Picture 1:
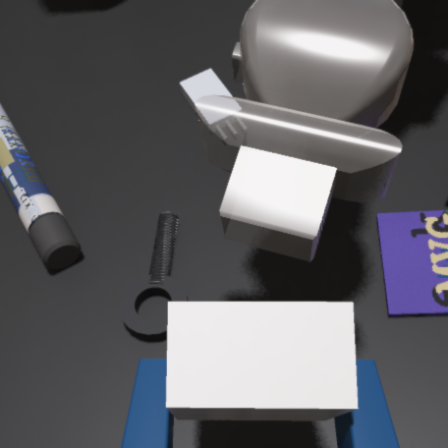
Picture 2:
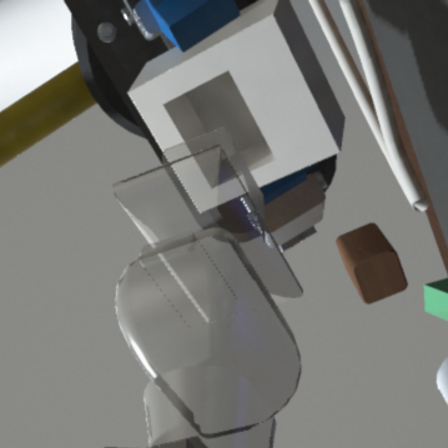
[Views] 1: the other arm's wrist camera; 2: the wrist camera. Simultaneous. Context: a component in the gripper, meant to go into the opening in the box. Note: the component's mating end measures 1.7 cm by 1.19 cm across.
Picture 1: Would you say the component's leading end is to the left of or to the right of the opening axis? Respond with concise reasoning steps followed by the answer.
Tip at (266, 239), opening at (259, 317)
Gap along the axis ≈ 14.2 mm
Pushed straight in, it lands at (267, 318)
Its miss has a component of 8.8 px right
Scale that way ≈ 5.88 px/mm
Offset = 8.8 / 5.88 = 1.5 mm
Answer: Right
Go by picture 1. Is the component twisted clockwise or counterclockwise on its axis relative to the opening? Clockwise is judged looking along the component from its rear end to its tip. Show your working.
Across its tip, its midline runs from (223, 228) to (311, 251)
Matched to the opening, that would run from (222, 226) to (310, 252)
So it's rolled about 6° clockwise
Answer: Clockwise
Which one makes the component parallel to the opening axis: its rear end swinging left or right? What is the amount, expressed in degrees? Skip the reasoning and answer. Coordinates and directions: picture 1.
17° left
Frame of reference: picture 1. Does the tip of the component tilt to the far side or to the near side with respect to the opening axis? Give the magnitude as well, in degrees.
2° to the near side
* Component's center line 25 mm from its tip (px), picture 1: (305, 116)
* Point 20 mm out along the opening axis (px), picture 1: (257, 207)
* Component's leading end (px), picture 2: (214, 170)
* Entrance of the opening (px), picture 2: (219, 132)
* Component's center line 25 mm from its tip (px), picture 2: (213, 274)
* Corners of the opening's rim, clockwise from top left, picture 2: (162, 104), (228, 70), (276, 159), (211, 188)
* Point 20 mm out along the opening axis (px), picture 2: (201, 179)
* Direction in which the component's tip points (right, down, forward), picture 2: [0.05, -0.81, 0.59]
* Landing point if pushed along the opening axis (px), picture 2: (226, 137)
